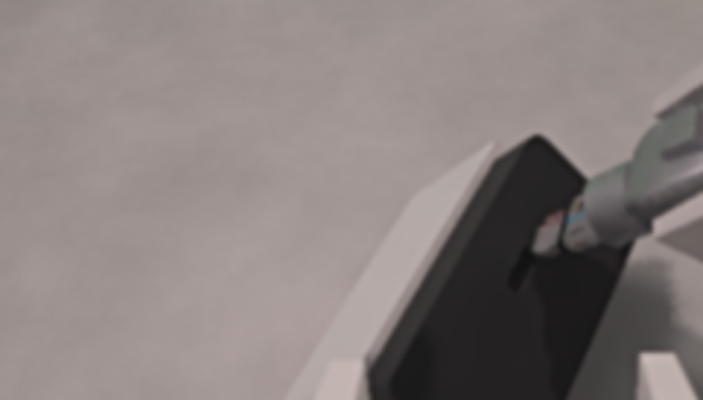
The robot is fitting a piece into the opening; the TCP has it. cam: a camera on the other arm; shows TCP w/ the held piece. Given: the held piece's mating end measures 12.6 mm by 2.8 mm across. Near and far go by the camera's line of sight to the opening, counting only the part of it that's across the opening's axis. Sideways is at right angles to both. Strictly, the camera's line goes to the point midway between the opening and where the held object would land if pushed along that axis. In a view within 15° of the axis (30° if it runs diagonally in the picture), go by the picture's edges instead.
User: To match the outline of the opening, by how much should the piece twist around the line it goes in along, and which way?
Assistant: Clockwise, 11°.

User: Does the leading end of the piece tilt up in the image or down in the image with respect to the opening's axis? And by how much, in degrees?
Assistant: 3° up

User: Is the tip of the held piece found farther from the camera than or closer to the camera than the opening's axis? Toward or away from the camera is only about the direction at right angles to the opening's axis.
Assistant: Farther

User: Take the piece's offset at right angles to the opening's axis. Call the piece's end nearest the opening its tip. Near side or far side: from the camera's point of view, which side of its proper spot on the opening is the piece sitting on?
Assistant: Far side

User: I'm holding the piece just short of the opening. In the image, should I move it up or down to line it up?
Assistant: down

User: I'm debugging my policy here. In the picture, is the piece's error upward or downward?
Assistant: Upward

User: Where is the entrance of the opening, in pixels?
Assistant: (522,269)

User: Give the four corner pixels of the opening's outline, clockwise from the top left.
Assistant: (526,244), (538,256), (518,294), (506,282)

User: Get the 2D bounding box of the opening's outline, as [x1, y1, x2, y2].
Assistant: [506, 244, 538, 294]

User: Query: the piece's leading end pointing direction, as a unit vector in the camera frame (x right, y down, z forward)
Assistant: [-0.62, 0.18, 0.76]

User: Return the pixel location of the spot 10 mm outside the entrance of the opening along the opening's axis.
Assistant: (546,257)

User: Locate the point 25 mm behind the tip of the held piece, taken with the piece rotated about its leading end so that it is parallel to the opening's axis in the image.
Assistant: (600,208)

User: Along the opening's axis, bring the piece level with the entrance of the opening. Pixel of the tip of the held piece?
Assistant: (535,242)

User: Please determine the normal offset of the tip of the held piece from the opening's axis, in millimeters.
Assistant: 10.1

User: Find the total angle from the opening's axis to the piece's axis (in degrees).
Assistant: 3
